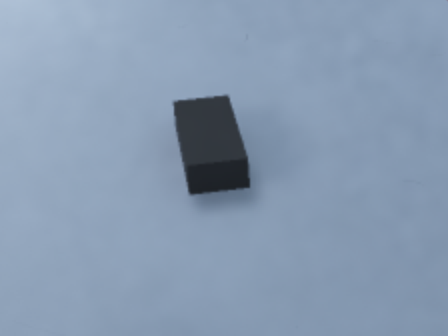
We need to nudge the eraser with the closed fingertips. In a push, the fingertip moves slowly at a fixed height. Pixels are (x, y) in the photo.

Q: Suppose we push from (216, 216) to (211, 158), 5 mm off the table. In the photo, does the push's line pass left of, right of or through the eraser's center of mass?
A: Through it

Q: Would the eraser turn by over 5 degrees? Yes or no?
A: No
